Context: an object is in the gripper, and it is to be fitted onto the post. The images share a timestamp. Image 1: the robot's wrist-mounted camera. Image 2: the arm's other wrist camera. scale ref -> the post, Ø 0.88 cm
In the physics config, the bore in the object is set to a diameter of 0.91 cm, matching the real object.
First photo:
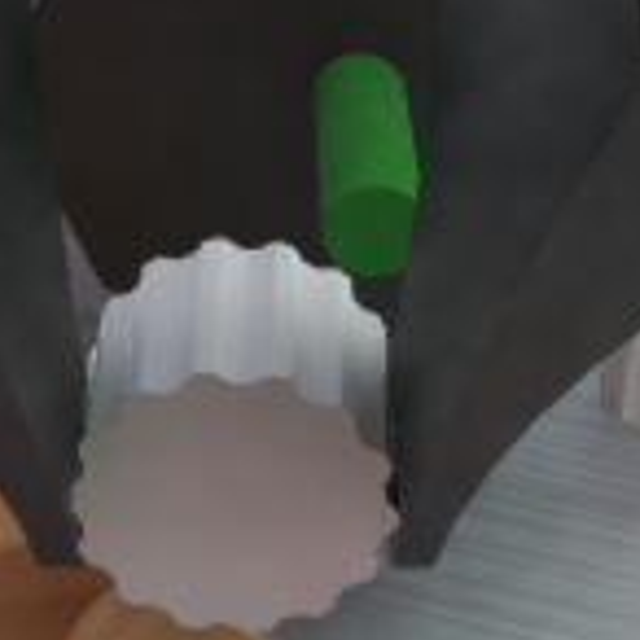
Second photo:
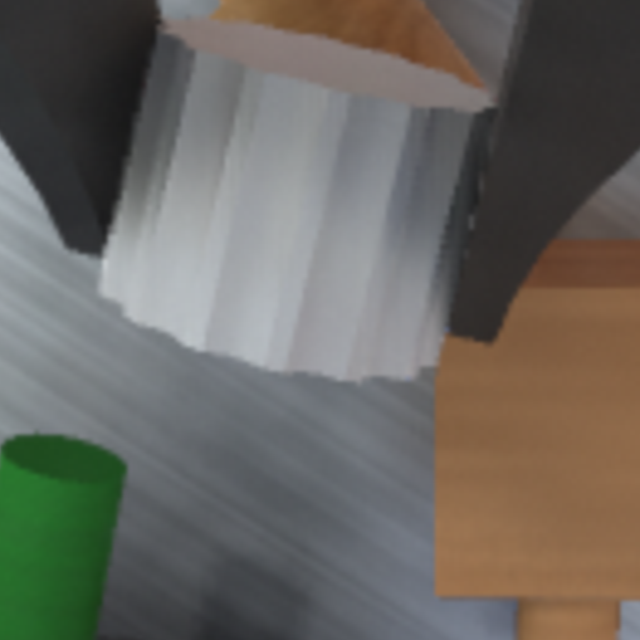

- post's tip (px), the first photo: [375, 231]
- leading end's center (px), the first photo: [240, 368]
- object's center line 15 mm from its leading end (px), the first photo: [233, 482]
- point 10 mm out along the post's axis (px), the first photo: [382, 294]
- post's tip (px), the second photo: [63, 457]
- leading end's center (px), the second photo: [268, 317]
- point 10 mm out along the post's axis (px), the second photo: [88, 319]
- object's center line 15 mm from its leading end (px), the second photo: [318, 108]
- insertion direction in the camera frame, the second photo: [-0.20, 0.96, 0.22]
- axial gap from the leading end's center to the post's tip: 0.011 m
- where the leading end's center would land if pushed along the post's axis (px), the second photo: [237, 467]
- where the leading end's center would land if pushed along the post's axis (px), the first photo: [241, 294]
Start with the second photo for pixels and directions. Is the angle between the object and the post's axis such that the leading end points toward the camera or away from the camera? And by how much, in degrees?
away, 1°
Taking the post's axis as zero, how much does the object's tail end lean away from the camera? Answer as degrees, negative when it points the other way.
-1
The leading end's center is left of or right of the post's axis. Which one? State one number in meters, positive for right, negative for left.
0.012
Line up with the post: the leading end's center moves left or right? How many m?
left, 0.012 m
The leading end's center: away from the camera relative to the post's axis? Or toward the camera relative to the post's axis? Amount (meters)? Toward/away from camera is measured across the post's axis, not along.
away, 0.005 m
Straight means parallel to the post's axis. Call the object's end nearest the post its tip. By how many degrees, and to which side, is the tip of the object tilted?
2° to the left
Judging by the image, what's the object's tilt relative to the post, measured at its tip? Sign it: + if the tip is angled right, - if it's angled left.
-2°
